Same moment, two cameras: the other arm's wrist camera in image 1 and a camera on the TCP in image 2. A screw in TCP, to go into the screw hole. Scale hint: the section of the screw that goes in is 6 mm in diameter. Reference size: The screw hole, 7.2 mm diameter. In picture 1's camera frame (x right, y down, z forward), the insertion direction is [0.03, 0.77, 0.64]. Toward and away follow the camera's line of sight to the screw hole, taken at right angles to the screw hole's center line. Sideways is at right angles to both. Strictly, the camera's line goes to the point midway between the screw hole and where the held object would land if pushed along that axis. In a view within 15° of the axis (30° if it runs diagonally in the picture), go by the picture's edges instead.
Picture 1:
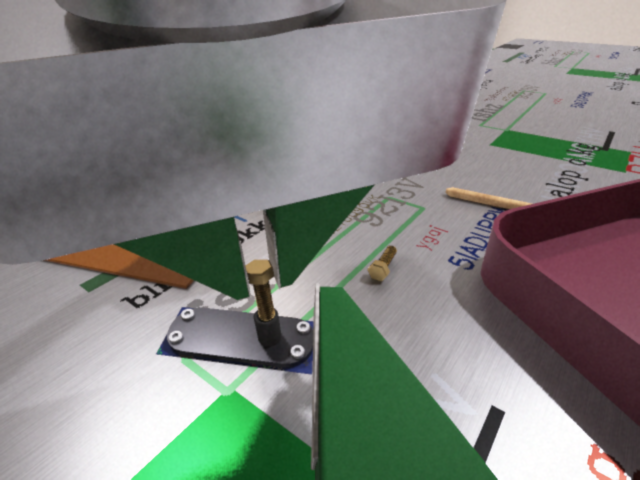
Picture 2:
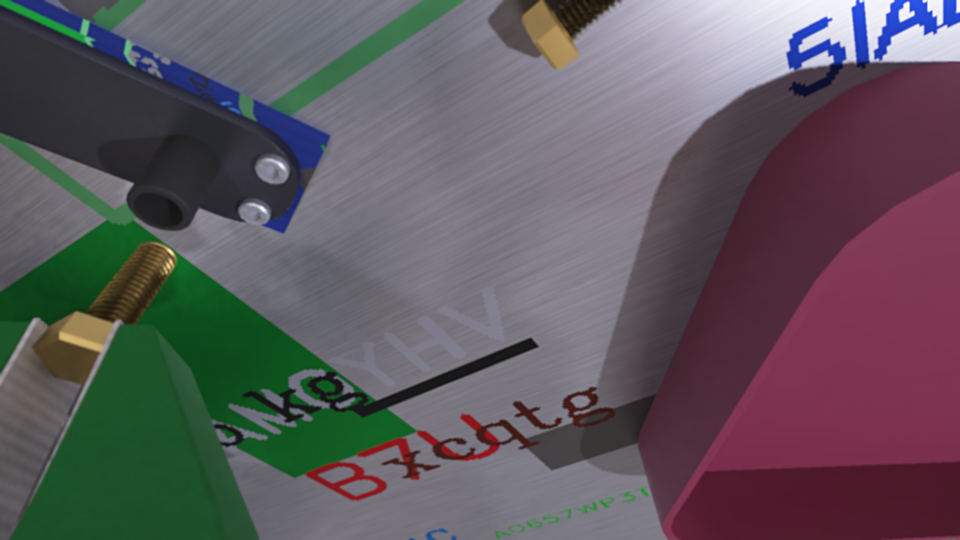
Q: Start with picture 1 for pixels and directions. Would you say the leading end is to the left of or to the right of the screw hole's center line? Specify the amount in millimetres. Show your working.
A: Leading end at [267, 315], screw hole at [265, 314]
Gap along the axis ≈ 5.2 mm
Pushed straight in, it lands at [268, 324]
Its miss has a component of 1.3 px to the right
Scale that way ≈ 2.64 px/mm
Offset = 1.3 / 2.64 = 0.5 mm
Answer: Right, 0.5 mm
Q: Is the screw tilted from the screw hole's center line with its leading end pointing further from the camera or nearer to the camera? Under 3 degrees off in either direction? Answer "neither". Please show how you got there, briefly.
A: Leading end at [267, 315]
20 mm back along its center line: [258, 272]
If it were straight, that would be at [260, 277]
The difference has a component of 5.9 px further from the camera
At about 2.02 px/mm, that's 5.9 / 2.02 = 2.9 mm
Its back end leans asin(2.9 / 20) = 8° that way, so its leading end points nearer to the camera
Answer: Nearer
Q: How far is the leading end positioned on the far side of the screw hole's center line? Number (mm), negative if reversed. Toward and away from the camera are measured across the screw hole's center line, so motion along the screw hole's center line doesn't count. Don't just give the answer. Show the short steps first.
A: Picture 1: leading end at [267, 315], screw hole at [265, 314]
Picture 2: leading end at [157, 255], screw hole at [159, 210]
Let g be the gap along the axis, d the offset away from picture 1's camera, and s the offset to the right in picture 1
s ≈ 0.5 mm
In picture 1 it looks -0.3 mm out along the axis: 0.65 g + 0.76 d = -0.3
In picture 2 it looks 6.4 mm out along the axis: 0.76 g - 0.54 d - 0.35 s = 6.4
Solving: g = 5.2 mm, d = -4.8 mm
Answer: -4.8
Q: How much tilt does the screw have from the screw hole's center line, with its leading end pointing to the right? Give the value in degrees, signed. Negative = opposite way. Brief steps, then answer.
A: Leading end at [267, 315]
20 mm back along its center line: [258, 272]
If it were straight, that would be at [260, 277]
The difference has a component of 0.7 px to the left
At about 2.97 px/mm, that's 0.7 / 2.97 = 0.2 mm
Its back end leans asin(0.2 / 20) = 1° that way, so its leading end points to the right
Answer: 1
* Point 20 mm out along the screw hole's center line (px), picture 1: [259, 278]
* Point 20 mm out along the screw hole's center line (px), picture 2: [98, 310]
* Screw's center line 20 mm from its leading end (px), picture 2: [88, 350]
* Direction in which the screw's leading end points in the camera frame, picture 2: [-0.01, -0.63, 0.77]
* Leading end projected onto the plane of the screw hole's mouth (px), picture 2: [170, 232]
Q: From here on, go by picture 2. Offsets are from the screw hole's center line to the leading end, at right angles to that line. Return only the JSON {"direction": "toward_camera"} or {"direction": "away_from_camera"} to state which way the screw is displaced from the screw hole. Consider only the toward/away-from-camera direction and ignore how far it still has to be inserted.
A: {"direction": "away_from_camera"}
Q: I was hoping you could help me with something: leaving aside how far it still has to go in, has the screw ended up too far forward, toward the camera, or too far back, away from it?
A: back
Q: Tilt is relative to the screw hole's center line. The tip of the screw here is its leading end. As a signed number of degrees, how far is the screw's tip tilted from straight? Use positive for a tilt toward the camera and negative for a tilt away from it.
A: -7°
